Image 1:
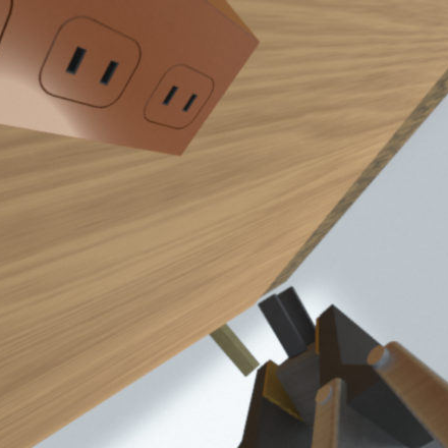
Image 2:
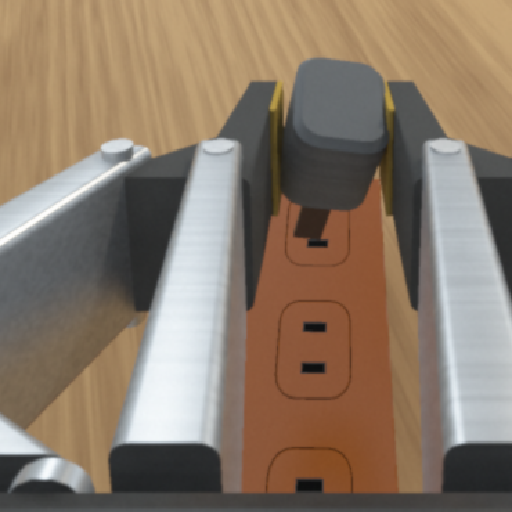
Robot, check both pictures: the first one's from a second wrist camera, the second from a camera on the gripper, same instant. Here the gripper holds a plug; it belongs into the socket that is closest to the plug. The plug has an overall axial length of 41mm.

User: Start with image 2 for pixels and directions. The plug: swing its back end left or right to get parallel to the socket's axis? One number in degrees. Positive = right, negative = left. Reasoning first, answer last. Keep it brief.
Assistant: Leading end at (307, 211)
30 mm back along its center line: (332, 131)
If it were straight, that would be at (303, 129)
The difference has a component of 28.6 px right
At about 4.87 px/mm, that's 28.6 / 4.87 = 5.9 mm
Its back end leans asin(5.9 / 30) = 11° that way, so its leading end points left
=> -11
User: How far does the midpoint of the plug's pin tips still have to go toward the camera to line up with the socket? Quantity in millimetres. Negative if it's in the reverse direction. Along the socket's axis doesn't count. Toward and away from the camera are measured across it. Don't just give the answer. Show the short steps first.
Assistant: Image 2: leading end at (307, 211), socket at (314, 346)
Image 1: leading end at (275, 294), socket at (93, 67)
Let g be the gap along the axis, d the offset away from image 2's camera, and s the offset to the right in image 2
s ≈ 0.0 mm
In image 2 it looks 28.0 mm out along the axis: 0.36 g + 0.93 d = 28.0
In image 1 it looks 66.4 mm out along the axis: 0.78 g + 0.54 d + 0.31 s = 66.4
Solving: g = 87.8 mm, d = -3.9 mm
=> -3.9
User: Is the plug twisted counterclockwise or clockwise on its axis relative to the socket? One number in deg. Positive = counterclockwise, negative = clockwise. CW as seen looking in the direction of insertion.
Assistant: 1
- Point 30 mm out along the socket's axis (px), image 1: (158, 145)
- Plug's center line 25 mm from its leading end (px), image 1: (316, 365)
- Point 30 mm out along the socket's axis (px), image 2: (312, 306)
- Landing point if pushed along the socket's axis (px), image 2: (314, 358)
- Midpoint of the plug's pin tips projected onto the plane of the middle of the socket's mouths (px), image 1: (82, 64)
